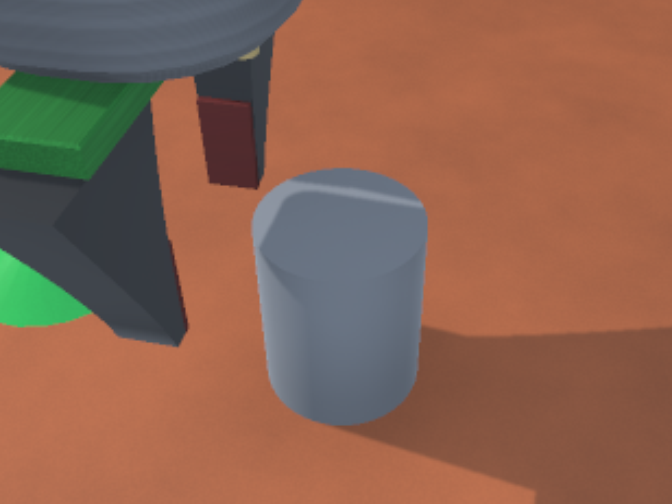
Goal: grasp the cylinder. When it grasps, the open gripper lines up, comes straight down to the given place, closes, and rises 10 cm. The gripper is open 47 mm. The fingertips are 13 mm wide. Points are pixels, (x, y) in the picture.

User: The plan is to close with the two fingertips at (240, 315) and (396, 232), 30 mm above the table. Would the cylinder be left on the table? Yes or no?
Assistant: No
